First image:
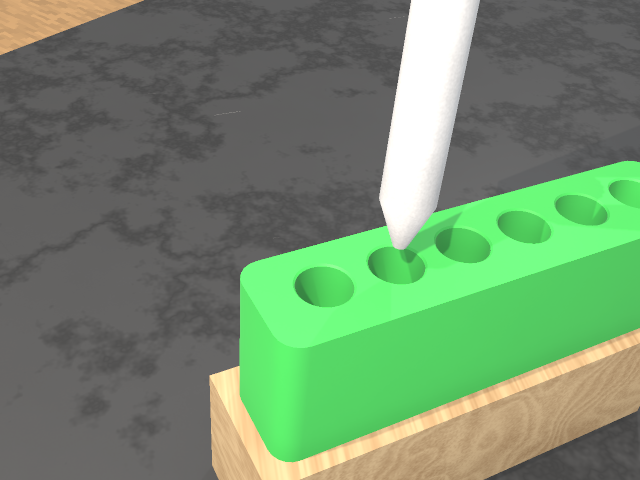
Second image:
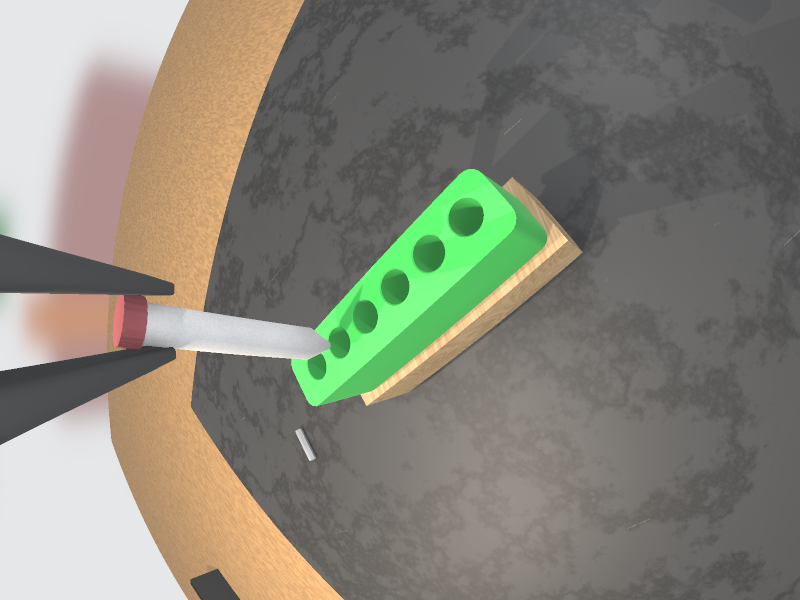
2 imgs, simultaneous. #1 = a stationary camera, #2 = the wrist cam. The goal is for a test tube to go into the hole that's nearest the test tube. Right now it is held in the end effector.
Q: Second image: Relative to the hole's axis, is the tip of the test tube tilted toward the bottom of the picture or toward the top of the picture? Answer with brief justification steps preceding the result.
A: Tip at (328, 345)
50 mm back along its center line: (243, 336)
If it were straight, that would be at (243, 355)
The difference has a component of 18.2 px toward the top of the picture
At about 2.37 px/mm, that's 18.2 / 2.37 = 7.7 mm
Its rear end leans asin(7.7 / 50) = 9° that way, so its tip points toward the bottom of the picture
Answer: Down

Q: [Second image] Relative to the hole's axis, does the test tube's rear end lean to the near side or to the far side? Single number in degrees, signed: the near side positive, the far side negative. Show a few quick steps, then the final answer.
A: Tip at (328, 345)
50 mm back along its center line: (243, 336)
If it were straight, that would be at (243, 355)
The difference has a component of 1.6 px to the near side
At about 1.13 px/mm, that's 1.6 / 1.13 = 1.4 mm
Its rear end leans asin(1.4 / 50) = 2° that way, so its tip points to the far side
Answer: 2
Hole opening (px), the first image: (396, 263)
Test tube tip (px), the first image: (399, 245)
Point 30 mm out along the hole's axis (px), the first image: (412, 176)
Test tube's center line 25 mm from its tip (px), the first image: (414, 164)
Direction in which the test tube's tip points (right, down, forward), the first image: [-0.10, 0.85, 0.52]
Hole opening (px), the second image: (338, 342)
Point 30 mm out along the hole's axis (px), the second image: (292, 347)
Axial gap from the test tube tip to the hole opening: 7.2 mm
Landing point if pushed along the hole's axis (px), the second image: (338, 344)
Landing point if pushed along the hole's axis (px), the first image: (396, 265)
